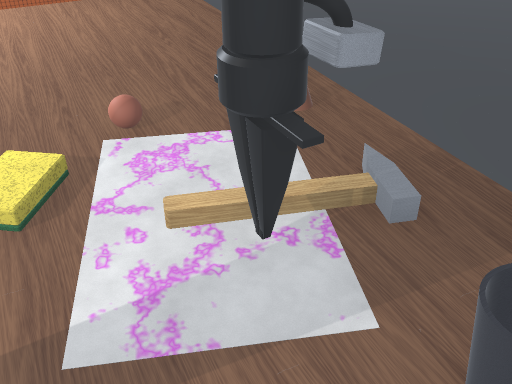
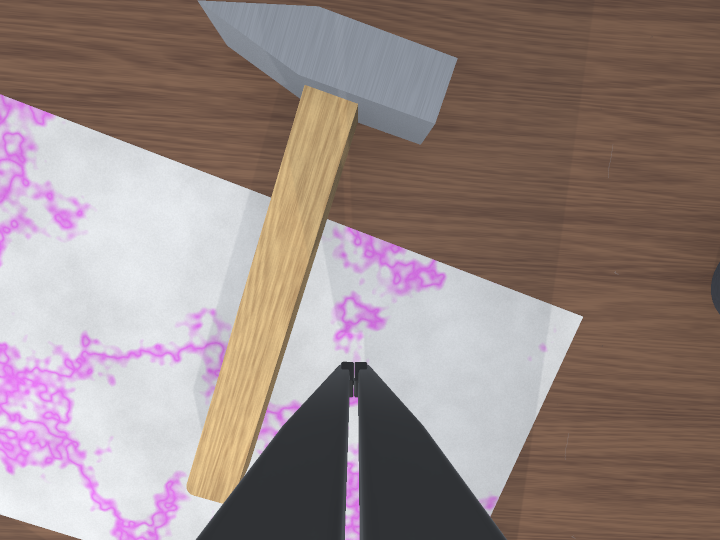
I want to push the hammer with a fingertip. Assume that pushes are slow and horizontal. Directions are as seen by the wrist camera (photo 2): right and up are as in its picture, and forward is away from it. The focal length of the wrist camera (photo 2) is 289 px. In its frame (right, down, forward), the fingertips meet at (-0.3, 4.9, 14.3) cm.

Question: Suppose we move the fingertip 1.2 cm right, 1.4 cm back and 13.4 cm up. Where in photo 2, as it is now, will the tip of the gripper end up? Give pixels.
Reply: (379, 80)

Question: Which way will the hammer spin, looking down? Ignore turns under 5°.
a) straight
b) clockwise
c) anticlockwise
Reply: c

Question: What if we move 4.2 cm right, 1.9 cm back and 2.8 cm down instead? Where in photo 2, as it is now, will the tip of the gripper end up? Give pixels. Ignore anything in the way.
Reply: (450, 450)

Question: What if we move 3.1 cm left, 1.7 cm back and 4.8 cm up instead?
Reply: (282, 273)
